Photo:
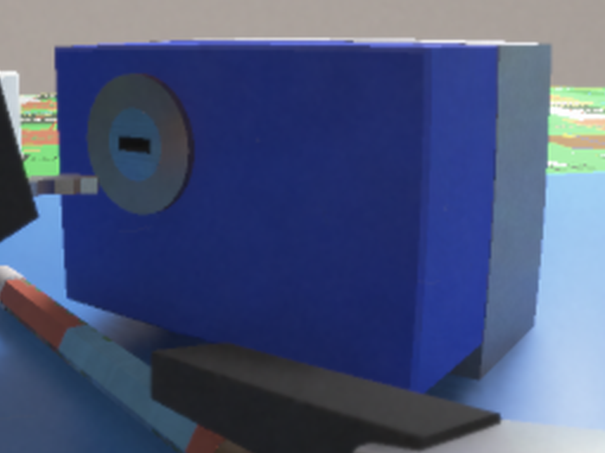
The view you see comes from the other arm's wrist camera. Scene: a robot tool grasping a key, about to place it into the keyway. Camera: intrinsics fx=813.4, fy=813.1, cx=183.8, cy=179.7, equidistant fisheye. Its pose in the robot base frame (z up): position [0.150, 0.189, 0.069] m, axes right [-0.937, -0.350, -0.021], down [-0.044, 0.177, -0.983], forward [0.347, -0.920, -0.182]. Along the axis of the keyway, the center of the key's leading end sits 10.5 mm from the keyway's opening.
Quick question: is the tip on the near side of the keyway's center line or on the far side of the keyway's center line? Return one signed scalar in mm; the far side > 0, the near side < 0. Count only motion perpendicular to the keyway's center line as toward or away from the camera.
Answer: 2
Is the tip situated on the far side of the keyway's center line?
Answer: yes
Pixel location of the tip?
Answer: (93, 182)
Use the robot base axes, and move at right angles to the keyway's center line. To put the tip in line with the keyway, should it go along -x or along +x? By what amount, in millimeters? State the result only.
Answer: -x, 1 mm
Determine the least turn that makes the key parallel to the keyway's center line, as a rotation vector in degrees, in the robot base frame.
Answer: [-6, 2, -3]
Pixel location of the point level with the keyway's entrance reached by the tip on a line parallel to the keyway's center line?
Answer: (132, 174)
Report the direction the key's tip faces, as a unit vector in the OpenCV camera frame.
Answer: [0.61, -0.04, 0.79]
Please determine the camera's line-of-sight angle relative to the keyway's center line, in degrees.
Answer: 45°
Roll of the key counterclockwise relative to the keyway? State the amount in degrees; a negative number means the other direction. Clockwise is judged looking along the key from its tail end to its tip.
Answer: 0
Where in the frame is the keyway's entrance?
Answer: (134, 144)
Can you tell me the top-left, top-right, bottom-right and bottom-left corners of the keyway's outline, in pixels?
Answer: (118, 135), (150, 138), (150, 153), (119, 150)
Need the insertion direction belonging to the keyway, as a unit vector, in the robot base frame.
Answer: [-0.35, -0.94, 0.00]
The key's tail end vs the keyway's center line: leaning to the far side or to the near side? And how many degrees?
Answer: near side, 5°
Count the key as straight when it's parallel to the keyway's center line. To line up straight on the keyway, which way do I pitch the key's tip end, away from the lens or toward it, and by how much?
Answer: Toward the lens, 5°
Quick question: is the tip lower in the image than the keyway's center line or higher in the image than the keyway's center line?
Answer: lower
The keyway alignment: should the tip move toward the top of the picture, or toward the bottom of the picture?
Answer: up
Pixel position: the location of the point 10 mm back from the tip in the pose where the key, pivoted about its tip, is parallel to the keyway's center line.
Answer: (53, 191)
